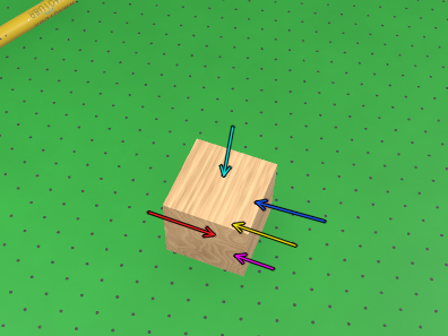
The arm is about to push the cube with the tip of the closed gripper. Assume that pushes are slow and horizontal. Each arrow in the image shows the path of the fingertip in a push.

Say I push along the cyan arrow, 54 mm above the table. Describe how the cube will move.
It slides along with almost no turn.

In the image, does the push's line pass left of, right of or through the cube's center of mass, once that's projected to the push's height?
Through it

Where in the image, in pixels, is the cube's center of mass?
[220, 208]

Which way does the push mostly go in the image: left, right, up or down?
down
